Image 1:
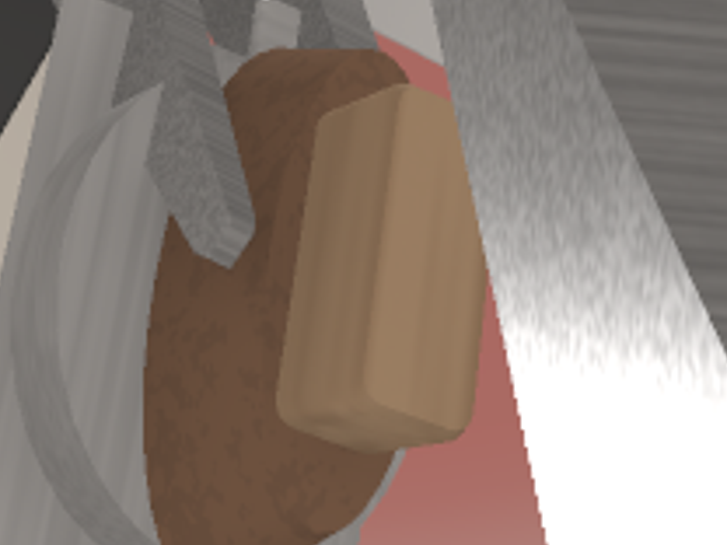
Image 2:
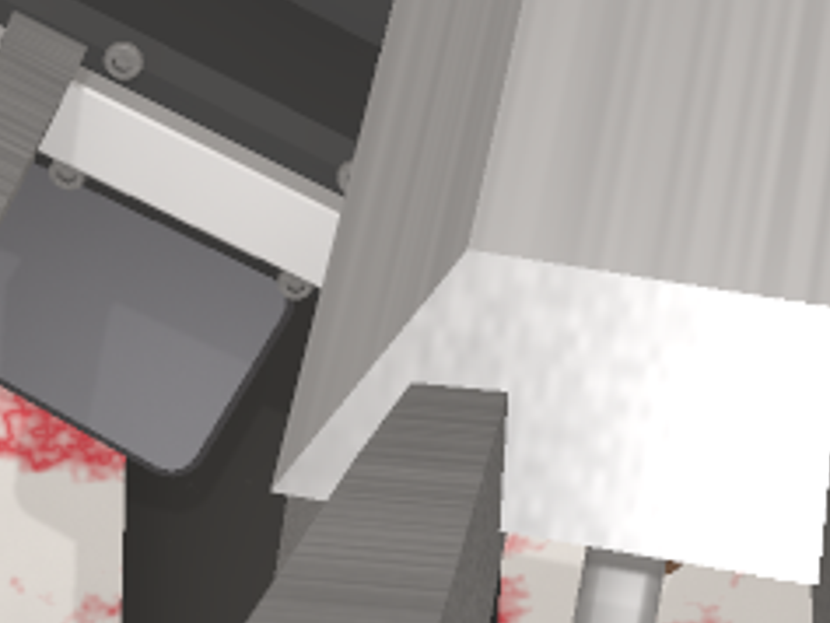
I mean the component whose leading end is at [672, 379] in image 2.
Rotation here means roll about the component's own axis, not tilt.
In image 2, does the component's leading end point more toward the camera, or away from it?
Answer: Away

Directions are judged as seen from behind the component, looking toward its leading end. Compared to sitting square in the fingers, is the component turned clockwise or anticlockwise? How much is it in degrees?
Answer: 5.1 degrees clockwise

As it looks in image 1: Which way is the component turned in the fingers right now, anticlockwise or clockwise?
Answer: Anticlockwise

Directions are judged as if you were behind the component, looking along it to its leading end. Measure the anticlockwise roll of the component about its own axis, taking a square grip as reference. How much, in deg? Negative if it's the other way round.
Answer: -5.1
